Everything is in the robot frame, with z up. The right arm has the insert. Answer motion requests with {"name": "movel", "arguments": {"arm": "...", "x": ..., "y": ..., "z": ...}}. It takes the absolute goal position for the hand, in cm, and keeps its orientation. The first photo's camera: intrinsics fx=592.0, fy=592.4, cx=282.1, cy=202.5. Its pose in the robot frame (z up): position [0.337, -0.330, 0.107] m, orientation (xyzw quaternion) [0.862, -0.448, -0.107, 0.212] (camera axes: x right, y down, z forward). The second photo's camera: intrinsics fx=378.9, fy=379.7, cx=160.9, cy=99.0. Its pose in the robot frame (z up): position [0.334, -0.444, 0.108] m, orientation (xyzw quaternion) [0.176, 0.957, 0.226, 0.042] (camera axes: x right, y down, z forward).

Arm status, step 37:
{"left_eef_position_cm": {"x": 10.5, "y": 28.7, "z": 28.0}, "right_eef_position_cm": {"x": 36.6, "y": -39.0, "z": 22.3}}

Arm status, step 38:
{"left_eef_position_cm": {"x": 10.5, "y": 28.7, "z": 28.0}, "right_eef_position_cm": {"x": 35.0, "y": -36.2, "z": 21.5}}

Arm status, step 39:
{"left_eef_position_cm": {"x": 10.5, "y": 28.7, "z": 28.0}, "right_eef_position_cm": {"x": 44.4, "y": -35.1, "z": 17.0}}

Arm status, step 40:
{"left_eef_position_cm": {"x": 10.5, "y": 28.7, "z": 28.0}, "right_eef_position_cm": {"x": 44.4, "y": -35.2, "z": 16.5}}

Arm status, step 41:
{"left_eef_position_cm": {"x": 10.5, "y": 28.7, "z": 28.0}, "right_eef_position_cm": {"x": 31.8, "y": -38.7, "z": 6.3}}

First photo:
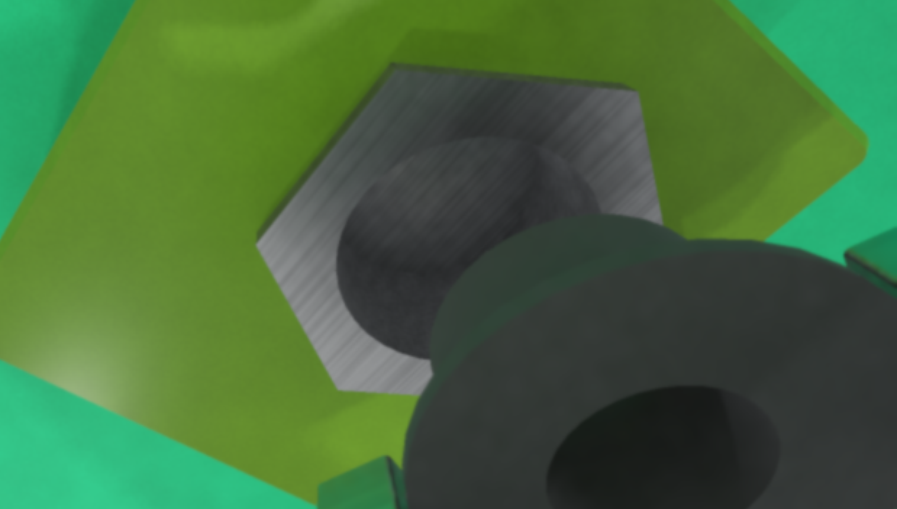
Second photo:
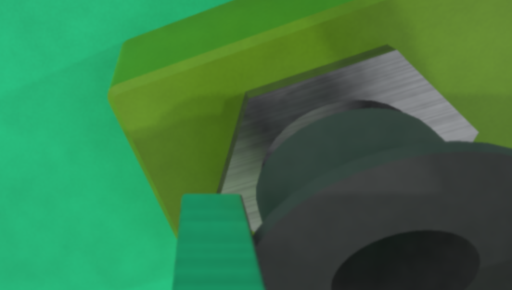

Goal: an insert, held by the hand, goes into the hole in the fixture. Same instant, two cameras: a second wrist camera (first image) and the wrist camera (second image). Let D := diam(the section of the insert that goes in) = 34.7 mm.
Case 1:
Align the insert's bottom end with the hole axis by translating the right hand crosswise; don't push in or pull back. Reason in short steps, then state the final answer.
Now at {"x": 31.8, "y": -38.7, "z": 6.3}
Move by {"x": -0.3, "y": 0.9, "z": 0.0}
x: 31.8 - 0.3 = 31.5
y: -38.7 + 0.9 = -37.8
z: 6.3 + 0.0 = 6.3
Answer: {"name": "movel", "arguments": {"arm": "right", "x": 31.5, "y": -37.8, "z": 6.3}}
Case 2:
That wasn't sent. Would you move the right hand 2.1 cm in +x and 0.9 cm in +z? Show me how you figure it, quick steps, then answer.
Now at {"x": 31.8, "y": -38.7, "z": 6.3}
Move by {"x": 2.1, "y": 0.0, "z": 0.9}
x: 31.8 + 2.1 = 33.9
y: -38.7 + 0.0 = -38.7
z: 6.3 + 0.9 = 7.2
Answer: {"name": "movel", "arguments": {"arm": "right", "x": 33.9, "y": -38.7, "z": 7.2}}
